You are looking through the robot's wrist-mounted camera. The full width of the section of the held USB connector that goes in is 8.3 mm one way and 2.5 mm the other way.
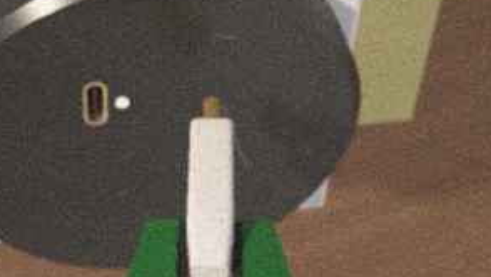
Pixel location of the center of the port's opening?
[95, 103]

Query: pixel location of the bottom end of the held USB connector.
[212, 115]

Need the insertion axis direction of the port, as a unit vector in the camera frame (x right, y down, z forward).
[-0.17, -0.62, 0.77]

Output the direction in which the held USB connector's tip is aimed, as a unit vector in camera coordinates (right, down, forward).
[0.01, -0.62, 0.78]

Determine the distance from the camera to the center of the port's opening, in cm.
15.3 cm

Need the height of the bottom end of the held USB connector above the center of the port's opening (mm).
8.6 mm

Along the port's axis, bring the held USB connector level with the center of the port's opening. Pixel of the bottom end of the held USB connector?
[202, 74]

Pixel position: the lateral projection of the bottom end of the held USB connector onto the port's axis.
[99, 145]

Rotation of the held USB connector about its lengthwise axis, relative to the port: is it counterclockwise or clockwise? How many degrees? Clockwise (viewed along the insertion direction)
counterclockwise, 2 degrees

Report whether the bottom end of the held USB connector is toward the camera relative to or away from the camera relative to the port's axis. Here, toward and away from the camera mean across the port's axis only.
toward

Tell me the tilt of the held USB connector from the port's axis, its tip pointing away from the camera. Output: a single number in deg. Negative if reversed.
+1

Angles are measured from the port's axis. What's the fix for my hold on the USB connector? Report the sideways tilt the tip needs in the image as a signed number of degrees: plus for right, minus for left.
-10°

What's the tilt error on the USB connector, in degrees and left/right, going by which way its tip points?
10° right
